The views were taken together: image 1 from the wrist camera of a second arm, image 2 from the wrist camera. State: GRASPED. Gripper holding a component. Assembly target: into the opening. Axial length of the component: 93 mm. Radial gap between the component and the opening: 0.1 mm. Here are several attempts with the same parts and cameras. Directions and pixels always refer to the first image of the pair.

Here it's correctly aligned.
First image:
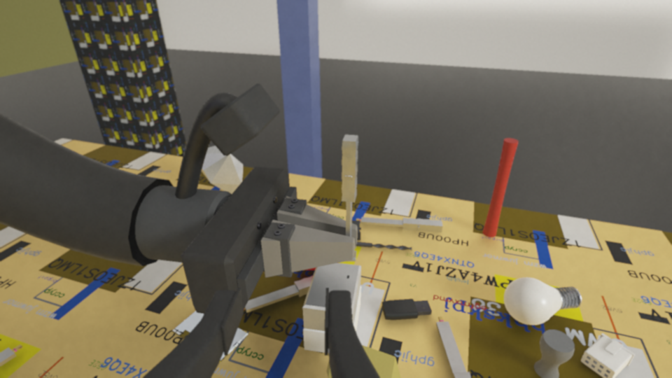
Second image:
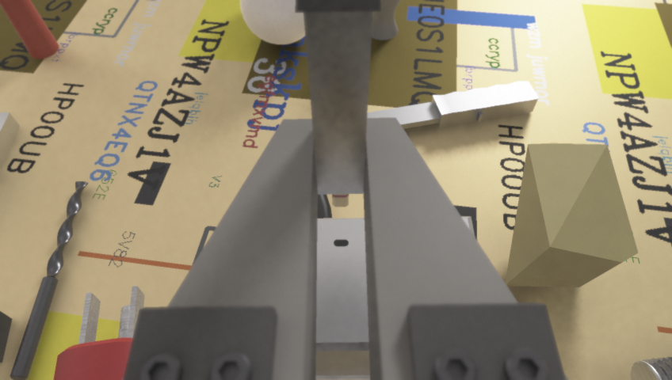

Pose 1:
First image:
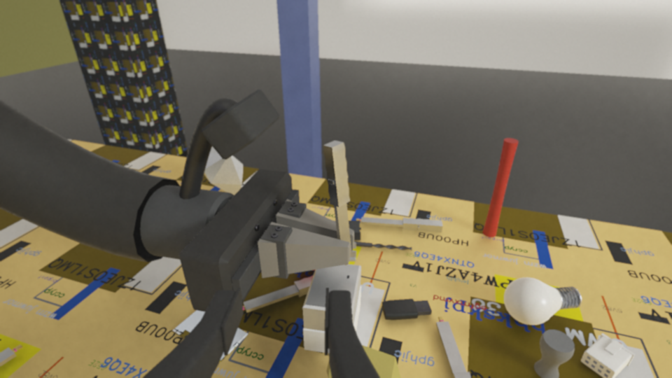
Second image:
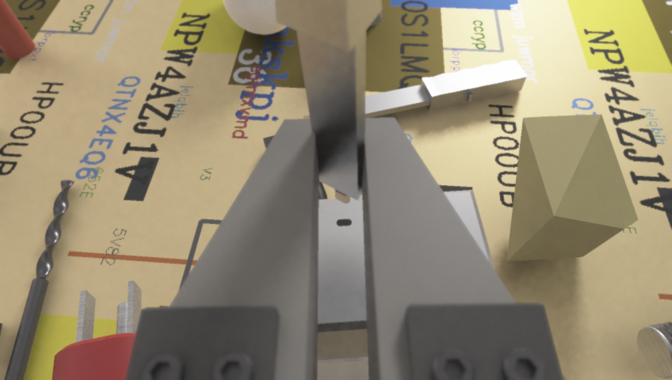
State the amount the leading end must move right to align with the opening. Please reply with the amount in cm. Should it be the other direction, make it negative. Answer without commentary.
0.11
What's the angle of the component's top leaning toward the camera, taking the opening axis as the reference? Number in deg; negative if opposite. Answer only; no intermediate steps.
-3

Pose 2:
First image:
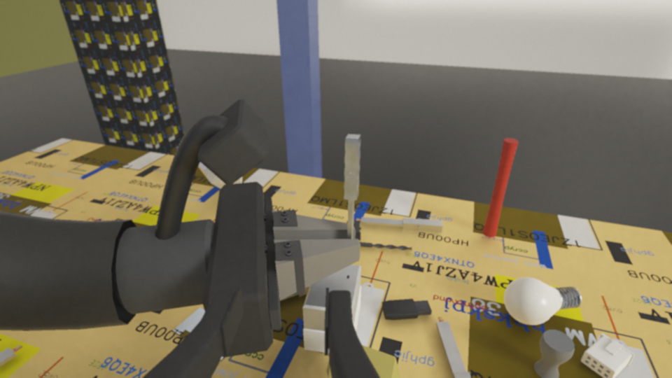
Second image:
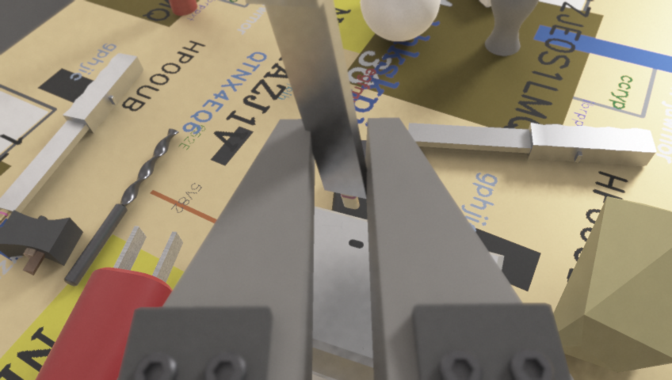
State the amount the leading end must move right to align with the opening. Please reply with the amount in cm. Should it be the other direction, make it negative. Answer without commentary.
-0.10
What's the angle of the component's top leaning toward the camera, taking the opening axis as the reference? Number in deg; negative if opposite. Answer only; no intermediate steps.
-7

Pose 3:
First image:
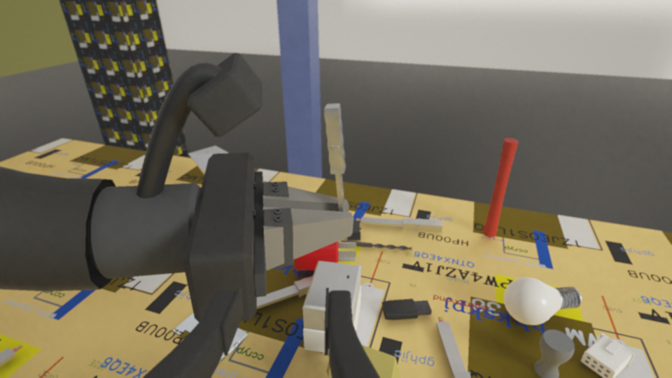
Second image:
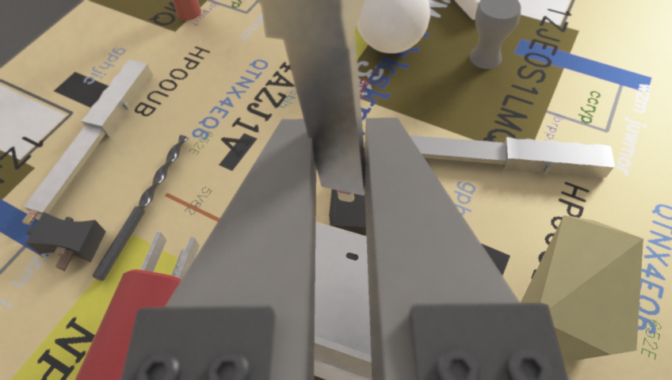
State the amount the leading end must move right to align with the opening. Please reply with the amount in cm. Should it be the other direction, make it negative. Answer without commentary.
0.29
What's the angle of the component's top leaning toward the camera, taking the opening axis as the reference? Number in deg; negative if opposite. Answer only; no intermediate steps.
-2

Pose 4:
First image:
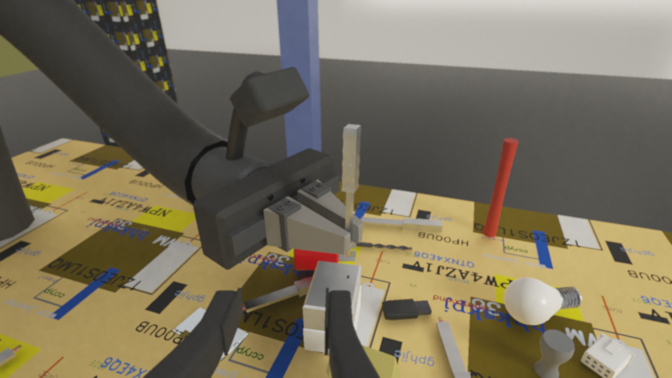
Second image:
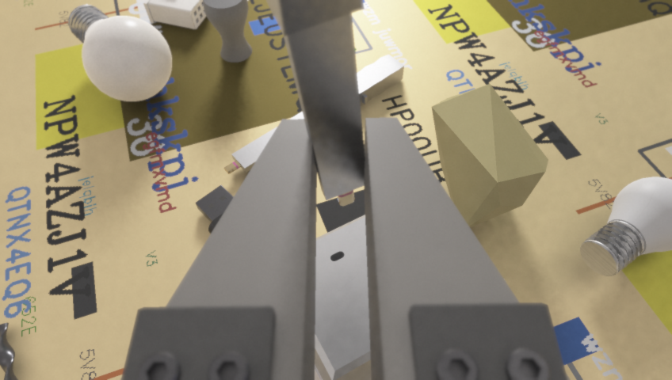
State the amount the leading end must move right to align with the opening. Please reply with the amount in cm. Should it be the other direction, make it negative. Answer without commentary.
0.02
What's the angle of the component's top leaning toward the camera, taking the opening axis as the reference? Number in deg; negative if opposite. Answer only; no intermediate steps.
-6
